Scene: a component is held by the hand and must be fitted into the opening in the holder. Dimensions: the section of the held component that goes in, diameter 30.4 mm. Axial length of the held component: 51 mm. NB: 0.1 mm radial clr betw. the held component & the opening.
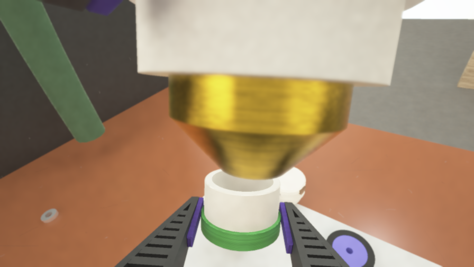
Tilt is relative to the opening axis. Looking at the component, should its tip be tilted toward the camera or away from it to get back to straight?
toward
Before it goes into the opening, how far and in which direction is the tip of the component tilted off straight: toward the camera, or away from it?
2° away from the camera
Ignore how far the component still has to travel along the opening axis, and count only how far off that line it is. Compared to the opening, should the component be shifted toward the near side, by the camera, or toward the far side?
Toward the far side, 66.7 mm.
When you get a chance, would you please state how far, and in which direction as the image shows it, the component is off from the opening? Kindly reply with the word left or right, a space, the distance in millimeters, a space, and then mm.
right 2.5 mm
